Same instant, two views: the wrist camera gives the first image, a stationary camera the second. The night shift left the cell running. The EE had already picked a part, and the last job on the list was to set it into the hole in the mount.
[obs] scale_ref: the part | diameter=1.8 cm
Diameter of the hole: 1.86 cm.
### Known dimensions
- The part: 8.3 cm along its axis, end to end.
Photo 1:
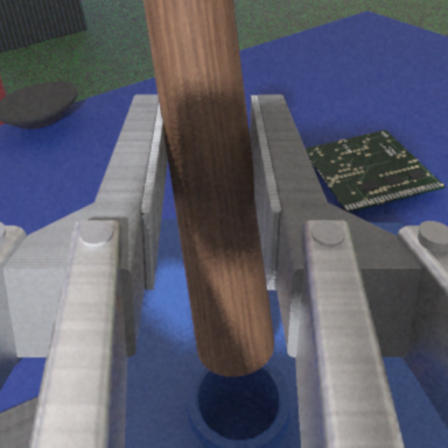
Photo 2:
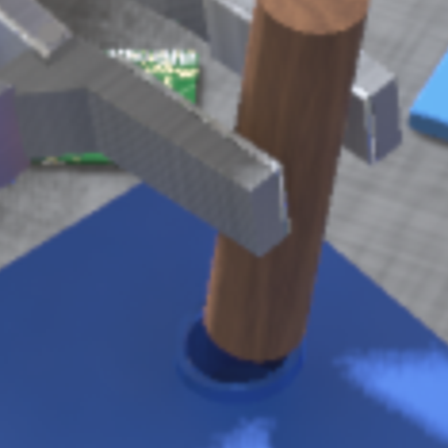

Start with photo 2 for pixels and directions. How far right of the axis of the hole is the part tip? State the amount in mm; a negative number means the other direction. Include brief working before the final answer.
Tip at (255, 320), hole at (237, 341)
Gap along the axis ≈ 9.6 mm
Pushed straight in, it lands at (258, 356)
Its miss has a component of 19.0 px right
Scale that way ≈ 5.65 px/mm
Offset = 19.0 / 5.65 = 3.4 mm
So: +3.4

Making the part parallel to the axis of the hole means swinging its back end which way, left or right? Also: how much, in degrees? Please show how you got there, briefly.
Tip at (255, 320)
50 mm back along its center line: (288, 131)
If it were straight, that would be at (239, 118)
The difference has a component of 48.0 px right
At about 6.08 px/mm, that's 48.0 / 6.08 = 7.9 mm
Its back end leans asin(7.9 / 50) = 9° that way, so its tip points left
So: left, 9 degrees

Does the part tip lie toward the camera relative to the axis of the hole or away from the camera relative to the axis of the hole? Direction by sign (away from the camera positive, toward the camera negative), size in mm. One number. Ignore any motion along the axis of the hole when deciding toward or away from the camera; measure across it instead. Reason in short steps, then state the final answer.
Photo 2: tip at (255, 320), hole at (237, 341)
Photo 1: tip at (235, 343), hole at (238, 394)
Let g be the gap along the axis, d the offset away from photo 2's camera, and s the offset to the right in photo 2
s ≈ 3.4 mm
In photo 2 it looks 3.4 mm out along the axis: 0.66 g + 0.75 d = 3.4
In photo 1 it looks 9.7 mm out along the axis: 0.58 g - 0.63 d + 0.52 s = 9.7
Solving: g = 9.5 mm, d = -3.8 mm
So: -3.8

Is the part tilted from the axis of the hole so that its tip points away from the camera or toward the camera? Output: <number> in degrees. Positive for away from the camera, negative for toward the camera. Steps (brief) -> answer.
If it were straight, the part would be seen about 42° from end-on
It's seen about 39° from end-on
Its back end leans 42 - 39 = 3° toward the camera, so its tip points away from the camera
So: +3

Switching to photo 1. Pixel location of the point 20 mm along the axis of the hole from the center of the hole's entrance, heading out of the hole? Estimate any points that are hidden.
(235, 329)

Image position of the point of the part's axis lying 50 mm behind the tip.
(207, 142)

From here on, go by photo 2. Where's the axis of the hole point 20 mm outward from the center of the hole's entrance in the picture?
(231, 265)

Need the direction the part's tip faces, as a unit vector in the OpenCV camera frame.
[-0.09, 0.67, 0.73]

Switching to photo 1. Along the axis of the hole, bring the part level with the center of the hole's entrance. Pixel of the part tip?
(236, 373)
